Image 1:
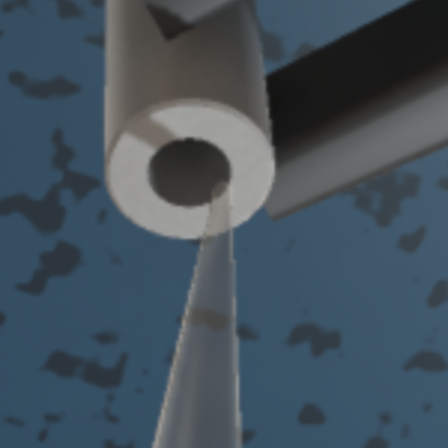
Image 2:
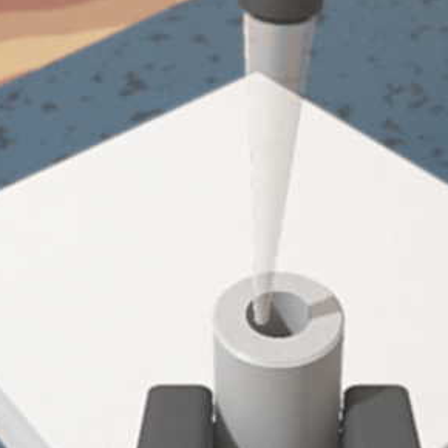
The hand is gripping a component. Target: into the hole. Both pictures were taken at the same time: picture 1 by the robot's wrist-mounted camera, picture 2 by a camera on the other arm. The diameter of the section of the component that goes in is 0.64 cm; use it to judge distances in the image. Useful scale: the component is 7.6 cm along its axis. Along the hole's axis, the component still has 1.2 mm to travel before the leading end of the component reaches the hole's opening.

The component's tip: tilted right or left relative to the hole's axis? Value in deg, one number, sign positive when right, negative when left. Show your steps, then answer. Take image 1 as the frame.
Tip at (222, 187)
20 mm back along its center line: (206, 353)
If it were straight, that would be at (235, 355)
The difference has a component of 28.1 px left
At about 14.06 px/mm, that's 28.1 / 14.06 = 2.0 mm
Its back end leans asin(2.0 / 20) = 6° that way, so its tip points right
Answer: 6
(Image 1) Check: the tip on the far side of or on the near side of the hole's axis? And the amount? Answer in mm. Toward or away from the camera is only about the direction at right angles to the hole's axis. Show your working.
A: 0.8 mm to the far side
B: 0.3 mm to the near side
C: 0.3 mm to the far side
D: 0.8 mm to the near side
Image 1: tip at (222, 187), hole at (189, 172)
Image 2: tip at (261, 320), hole at (278, 314)
Let g be the gap along the axis, d the offset away from image 1's camera, and s the offset to the right in image 1
s ≈ 2.6 mm
In image 1 it looks 1.3 mm out along the axis: 0.58 g + 0.81 d - 0.01 s = 1.3
In image 2 it looks -1.7 mm across the axis (right is positive): -0.93 d - 0.38 s = -1.7
Solving: g = 1.2 mm, d = 0.8 mm
Answer: A
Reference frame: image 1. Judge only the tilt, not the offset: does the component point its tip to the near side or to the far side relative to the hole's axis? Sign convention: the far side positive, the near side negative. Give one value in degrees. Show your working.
If it were straight, the component would be seen about 36° from end-on
It's seen about 36° from end-on
Its back end leans 36 - 36 = 0°
Answer: 0
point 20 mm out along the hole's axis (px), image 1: (197, 337)
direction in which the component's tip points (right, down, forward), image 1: [0.12, -0.45, 0.88]
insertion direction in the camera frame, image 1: [0.02, -0.46, 0.89]
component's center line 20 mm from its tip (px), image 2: (272, 144)
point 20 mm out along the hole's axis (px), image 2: (279, 151)
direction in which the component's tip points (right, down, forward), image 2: [-0.05, 0.94, 0.34]
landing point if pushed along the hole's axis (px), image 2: (261, 328)
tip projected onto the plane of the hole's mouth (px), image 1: (222, 179)
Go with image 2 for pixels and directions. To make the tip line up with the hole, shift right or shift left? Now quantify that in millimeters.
1.7 mm right
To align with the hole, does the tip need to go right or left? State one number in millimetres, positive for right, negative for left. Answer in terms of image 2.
1.7
